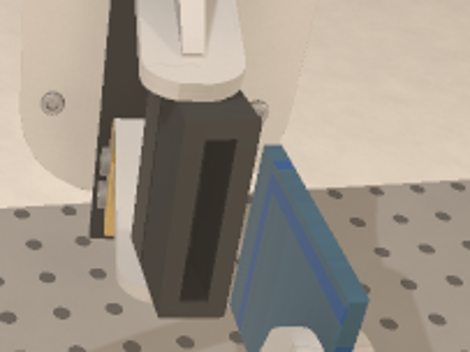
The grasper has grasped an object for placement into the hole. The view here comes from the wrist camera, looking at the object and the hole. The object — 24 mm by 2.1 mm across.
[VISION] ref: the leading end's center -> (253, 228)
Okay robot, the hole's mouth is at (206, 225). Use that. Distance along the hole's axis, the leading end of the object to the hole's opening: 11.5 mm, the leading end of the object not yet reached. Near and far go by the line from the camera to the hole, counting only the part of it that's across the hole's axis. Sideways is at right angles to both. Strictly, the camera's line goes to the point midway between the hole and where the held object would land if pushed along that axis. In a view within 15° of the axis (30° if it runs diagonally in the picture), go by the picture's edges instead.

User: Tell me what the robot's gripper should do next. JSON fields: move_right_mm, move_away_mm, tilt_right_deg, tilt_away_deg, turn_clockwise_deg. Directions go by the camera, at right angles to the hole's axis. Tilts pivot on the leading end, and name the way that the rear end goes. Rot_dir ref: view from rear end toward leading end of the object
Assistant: {"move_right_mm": -5.2, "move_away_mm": 3.9, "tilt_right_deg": 3, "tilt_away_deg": -1, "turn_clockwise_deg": 0}
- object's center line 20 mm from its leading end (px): (296, 324)
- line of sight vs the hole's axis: 33°
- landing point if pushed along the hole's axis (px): (230, 187)
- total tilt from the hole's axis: 3°
